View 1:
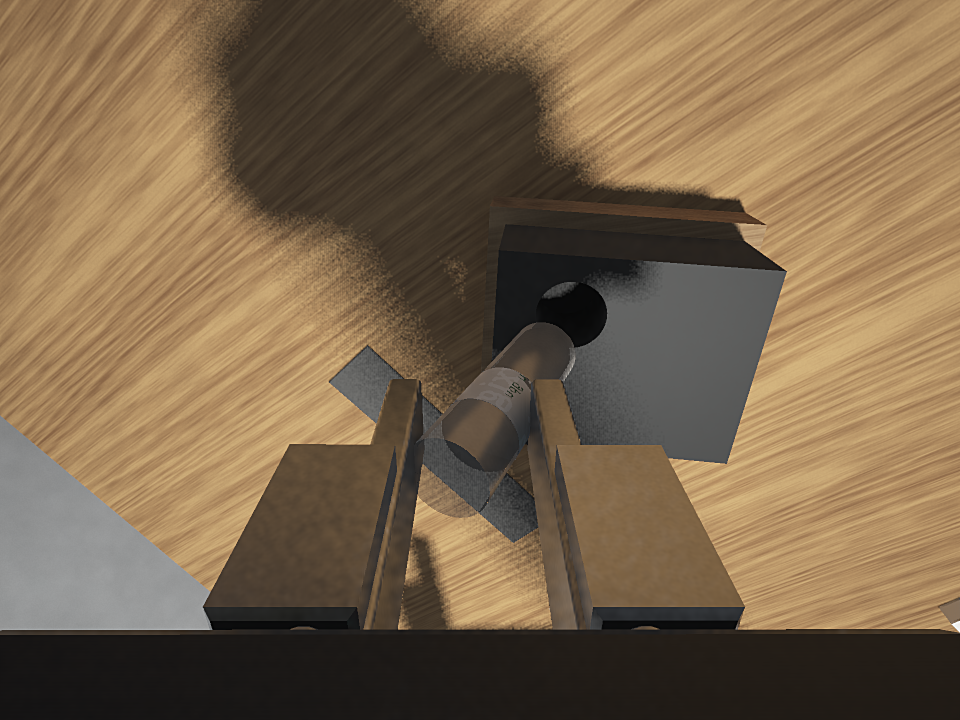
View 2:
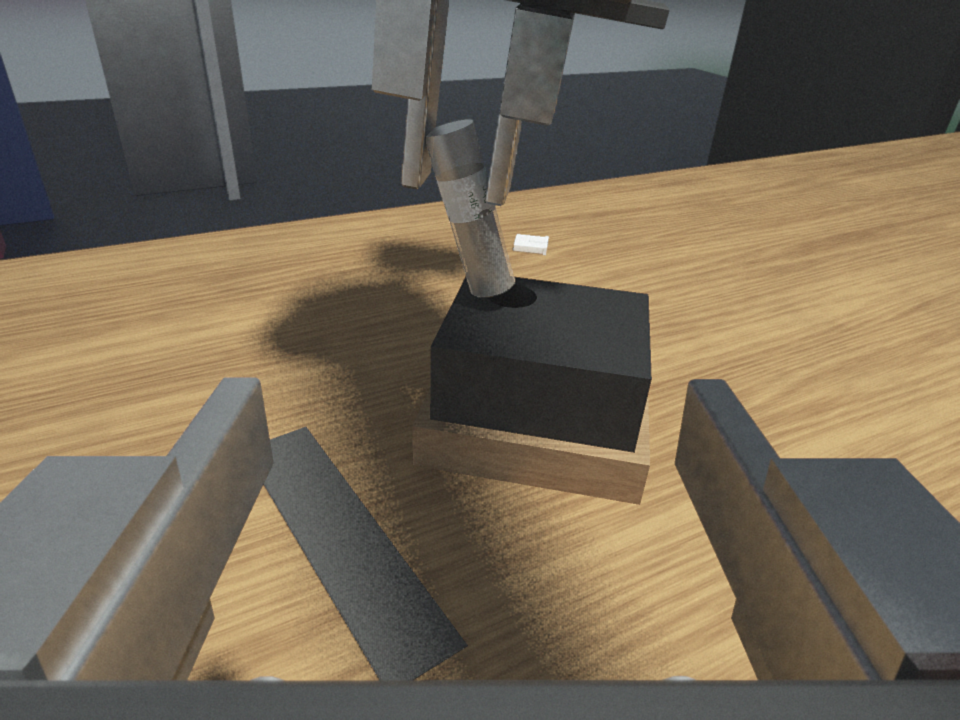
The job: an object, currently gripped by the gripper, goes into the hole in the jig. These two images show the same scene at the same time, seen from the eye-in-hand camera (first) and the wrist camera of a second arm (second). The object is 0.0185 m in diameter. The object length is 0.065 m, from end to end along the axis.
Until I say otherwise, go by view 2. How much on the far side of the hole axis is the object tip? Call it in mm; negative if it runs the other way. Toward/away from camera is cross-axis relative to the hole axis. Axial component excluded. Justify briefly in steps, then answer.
View 2: leading end at (493, 287), hole at (511, 295)
View 1: leading end at (545, 350), hole at (571, 315)
Let g be the gap along the axis, d the offset away from view 2's camera, and s the offset to the right in view 2
s ≈ -7.9 mm
In view 2 it looks 2.5 mm out along the axis: 0.88 g + 0.47 d + 0.01 s = 2.5
In view 1 it looks 9.0 mm out along the axis: 0.37 g - 0.92 d + 0.11 s = 9.0
Solving: g = 7.1 mm, d = -7.9 mm
=> -7.9

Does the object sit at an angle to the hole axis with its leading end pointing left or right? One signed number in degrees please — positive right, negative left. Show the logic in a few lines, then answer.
Leading end at (493, 287)
50 mm back along its center line: (459, 168)
If it were straight, that would be at (501, 165)
The difference has a component of 41.8 px left
At about 2.72 px/mm, that's 41.8 / 2.72 = 15.4 mm
Its tail end leans asin(15.4 / 50) = 18° that way, so its leading end points right
=> 18

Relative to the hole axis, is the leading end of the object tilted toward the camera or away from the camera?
toward

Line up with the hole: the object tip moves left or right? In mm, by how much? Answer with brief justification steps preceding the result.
Leading end at (493, 287), hole at (511, 295)
Gap along the axis ≈ 7.1 mm
Pushed straight in, it lands at (492, 303)
Its miss has a component of 18.9 px left
Scale that way ≈ 2.4 px/mm
Offset = 18.9 / 2.4 = 7.9 mm
=> right, 7.9 mm

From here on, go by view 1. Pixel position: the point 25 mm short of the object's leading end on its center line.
(516, 388)

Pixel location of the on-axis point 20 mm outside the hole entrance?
(574, 343)

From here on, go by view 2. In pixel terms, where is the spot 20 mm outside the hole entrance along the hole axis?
(515, 251)

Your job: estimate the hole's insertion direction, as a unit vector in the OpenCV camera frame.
[-0.05, 0.83, 0.55]

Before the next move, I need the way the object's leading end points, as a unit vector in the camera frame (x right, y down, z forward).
[0.26, 0.83, 0.49]

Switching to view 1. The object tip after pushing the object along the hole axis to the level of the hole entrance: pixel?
(545, 340)

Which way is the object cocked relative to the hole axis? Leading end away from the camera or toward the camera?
away
